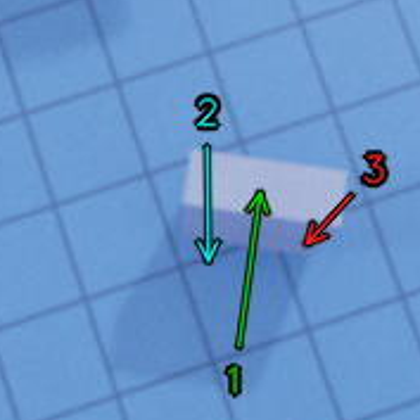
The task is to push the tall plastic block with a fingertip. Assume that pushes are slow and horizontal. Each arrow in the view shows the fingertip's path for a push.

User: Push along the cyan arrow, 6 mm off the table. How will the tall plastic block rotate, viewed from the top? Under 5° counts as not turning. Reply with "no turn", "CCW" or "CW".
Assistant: CCW

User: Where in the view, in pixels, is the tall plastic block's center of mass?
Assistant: (256, 207)

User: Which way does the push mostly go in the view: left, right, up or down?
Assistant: down

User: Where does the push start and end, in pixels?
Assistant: From (206, 146) to (208, 260)
